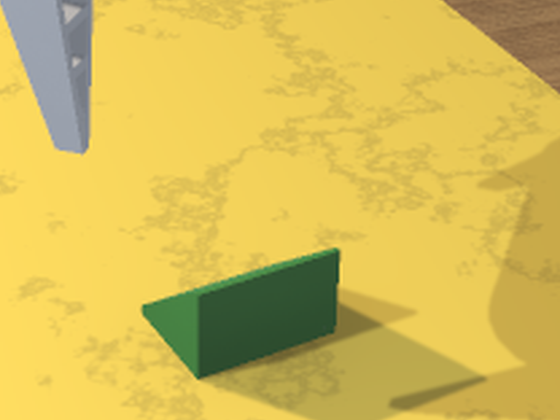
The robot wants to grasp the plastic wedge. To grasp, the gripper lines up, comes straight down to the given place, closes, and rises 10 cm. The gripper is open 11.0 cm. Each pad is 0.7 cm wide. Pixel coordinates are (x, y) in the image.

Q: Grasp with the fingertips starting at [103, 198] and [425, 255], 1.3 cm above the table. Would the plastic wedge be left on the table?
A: Yes.
